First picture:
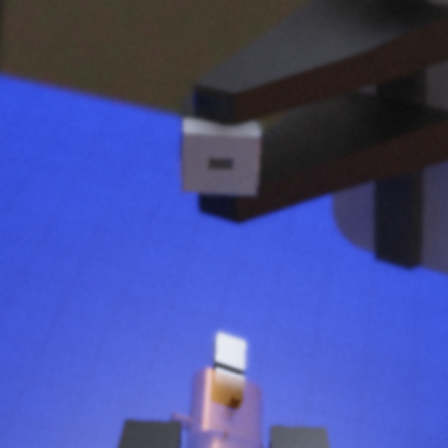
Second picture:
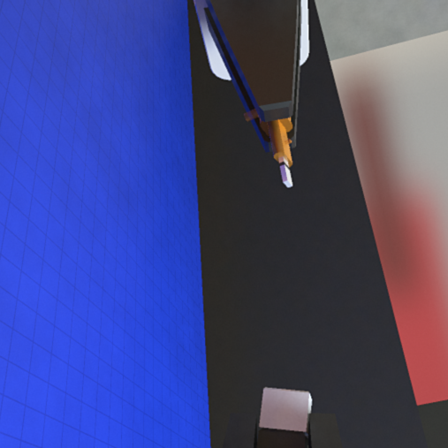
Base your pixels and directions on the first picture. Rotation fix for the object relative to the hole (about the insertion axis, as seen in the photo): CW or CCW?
CCW
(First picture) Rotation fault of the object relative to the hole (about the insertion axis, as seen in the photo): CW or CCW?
CW
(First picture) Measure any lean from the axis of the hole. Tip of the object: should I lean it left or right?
Left.
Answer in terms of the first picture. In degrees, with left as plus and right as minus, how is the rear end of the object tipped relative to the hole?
+6°
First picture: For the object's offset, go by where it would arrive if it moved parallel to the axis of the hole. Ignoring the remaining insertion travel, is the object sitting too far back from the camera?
Yes.
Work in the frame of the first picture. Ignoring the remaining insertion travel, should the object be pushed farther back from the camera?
No.
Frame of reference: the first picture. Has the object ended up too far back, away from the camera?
Yes
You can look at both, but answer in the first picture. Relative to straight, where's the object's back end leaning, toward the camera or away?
It's leaning away from the camera.
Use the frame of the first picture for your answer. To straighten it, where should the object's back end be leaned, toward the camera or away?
It should be leaned toward the camera.
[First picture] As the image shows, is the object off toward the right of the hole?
No
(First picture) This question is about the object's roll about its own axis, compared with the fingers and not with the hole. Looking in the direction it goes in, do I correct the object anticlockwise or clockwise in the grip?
anticlockwise
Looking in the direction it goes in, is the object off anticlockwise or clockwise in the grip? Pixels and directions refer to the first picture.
clockwise
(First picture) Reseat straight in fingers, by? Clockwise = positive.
-20°
